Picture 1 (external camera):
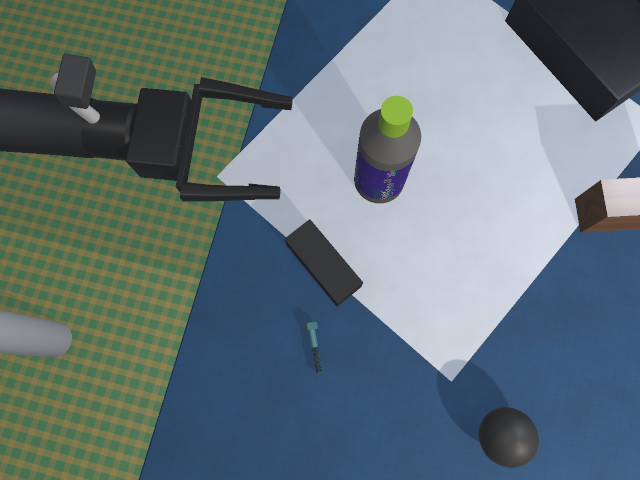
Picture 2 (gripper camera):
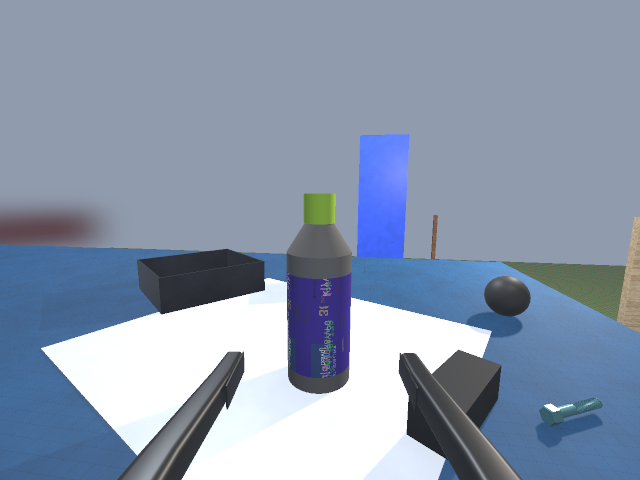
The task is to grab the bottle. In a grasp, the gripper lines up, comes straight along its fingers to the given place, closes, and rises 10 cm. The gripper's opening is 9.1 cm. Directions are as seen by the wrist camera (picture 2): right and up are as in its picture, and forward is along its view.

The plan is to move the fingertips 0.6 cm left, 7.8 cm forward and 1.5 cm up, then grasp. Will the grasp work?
No

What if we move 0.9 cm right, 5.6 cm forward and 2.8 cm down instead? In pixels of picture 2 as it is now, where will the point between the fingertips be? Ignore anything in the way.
[332, 369]

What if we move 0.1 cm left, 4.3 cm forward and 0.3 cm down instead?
[320, 342]

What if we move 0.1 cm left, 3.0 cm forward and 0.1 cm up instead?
[319, 343]

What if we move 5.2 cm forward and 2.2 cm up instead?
[321, 305]
